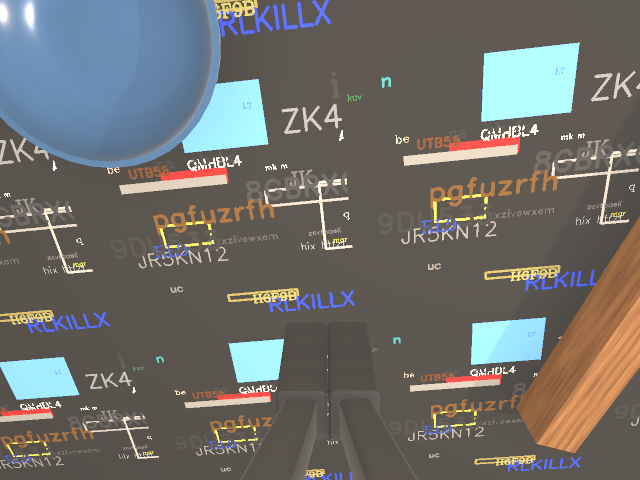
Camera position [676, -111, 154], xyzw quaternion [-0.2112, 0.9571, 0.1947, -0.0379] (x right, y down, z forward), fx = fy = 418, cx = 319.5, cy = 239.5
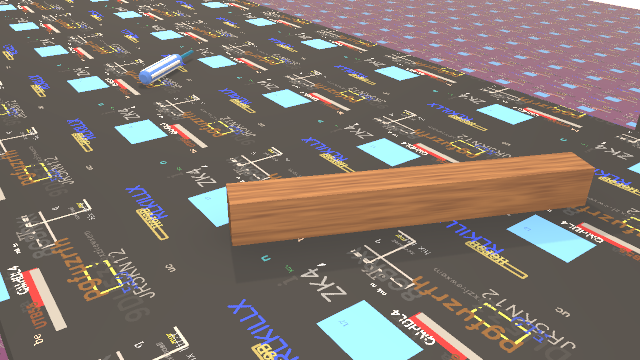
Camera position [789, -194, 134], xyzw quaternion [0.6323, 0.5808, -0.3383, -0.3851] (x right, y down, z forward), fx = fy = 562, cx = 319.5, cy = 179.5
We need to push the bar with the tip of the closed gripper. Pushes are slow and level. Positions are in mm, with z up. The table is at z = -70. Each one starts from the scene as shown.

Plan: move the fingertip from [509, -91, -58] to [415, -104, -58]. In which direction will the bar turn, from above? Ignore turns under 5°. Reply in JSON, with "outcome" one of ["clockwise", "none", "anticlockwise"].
{"outcome": "clockwise"}

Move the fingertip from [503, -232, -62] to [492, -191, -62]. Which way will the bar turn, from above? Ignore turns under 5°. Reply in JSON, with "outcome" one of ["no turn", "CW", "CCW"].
{"outcome": "no turn"}
